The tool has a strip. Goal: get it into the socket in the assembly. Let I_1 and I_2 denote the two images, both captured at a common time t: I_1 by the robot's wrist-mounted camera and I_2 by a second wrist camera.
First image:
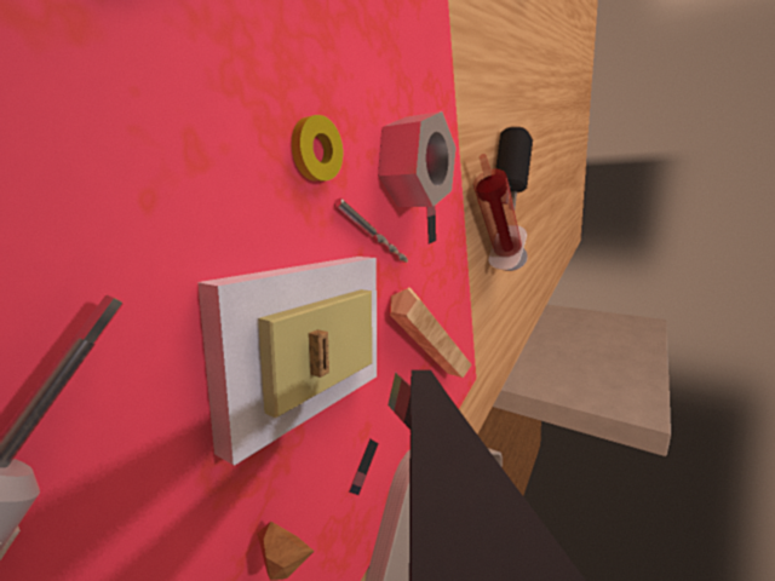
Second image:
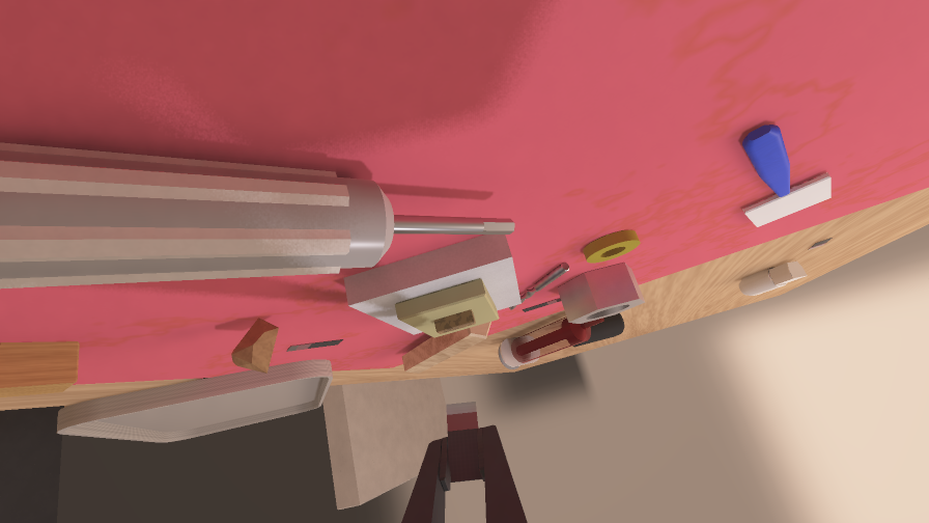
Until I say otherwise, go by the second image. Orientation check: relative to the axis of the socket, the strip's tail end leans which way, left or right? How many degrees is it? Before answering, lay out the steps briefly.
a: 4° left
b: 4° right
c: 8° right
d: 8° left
Tip at (461, 403)
20 mm back along its center line: (465, 460)
If it were straight, that would be at (475, 463)
The difference has a component of 8.2 px left
At about 3.03 px/mm, that's 8.2 / 3.03 = 2.7 mm
Its tail end leans asin(2.7 / 20) = 8° that way, so its tip points right
Answer: d
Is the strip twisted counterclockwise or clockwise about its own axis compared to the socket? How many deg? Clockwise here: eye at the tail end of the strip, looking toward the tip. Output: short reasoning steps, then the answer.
Across its tip, its midline runs from (446, 404) to (475, 401)
Matched to the socket, that would run from (446, 406) to (475, 400)
So it's rolled about 11° clockwise
Answer: Clockwise, 11°
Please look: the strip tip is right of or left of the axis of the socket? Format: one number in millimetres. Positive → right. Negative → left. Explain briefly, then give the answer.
Tip at (461, 403), socket at (456, 328)
Gap along the axis ≈ 26.1 mm
Pushed straight in, it lands at (444, 332)
Its miss has a component of 13.1 px left
Scale that way ≈ 2.66 px/mm
Offset = 13.1 / 2.66 = 4.9 mm
Answer: -4.9
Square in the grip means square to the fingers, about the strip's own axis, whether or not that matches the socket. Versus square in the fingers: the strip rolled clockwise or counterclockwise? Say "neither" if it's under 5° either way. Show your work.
Across its tip, its midline runs from (446, 404) to (475, 401)
Square in the fingers, that would run from (446, 406) to (475, 400)
So it's rolled about 12° clockwise
Answer: Clockwise
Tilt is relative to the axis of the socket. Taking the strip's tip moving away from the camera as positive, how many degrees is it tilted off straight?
30°
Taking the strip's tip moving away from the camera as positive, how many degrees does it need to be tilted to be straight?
-30°
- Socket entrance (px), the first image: (324, 354)
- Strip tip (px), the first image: (392, 388)
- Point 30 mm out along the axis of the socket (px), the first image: (402, 376)
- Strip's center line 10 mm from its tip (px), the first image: (408, 405)
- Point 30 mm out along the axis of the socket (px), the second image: (477, 410)
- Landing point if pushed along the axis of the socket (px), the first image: (326, 368)
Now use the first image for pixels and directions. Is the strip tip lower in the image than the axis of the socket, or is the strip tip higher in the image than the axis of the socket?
Lower
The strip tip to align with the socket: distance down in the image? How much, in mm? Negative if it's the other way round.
-4.2
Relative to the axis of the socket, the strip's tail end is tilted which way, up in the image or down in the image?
Down
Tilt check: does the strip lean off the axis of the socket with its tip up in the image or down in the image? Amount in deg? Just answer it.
Up, 17°
